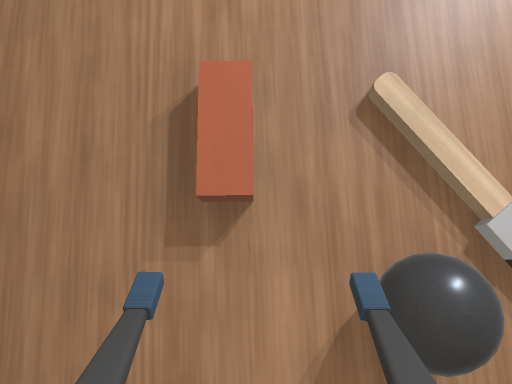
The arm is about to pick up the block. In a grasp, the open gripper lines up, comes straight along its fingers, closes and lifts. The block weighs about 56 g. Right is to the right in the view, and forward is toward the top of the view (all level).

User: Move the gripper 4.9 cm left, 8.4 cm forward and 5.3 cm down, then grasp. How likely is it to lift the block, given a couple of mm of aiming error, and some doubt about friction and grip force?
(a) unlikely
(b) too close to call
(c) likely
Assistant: a

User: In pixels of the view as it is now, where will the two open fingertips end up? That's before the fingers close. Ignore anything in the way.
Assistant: (112, 132) and (240, 133)

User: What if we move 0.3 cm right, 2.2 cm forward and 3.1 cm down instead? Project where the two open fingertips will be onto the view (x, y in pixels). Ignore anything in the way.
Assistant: (187, 231) and (339, 232)

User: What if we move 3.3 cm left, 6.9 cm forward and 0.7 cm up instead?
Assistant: (93, 117) and (271, 118)
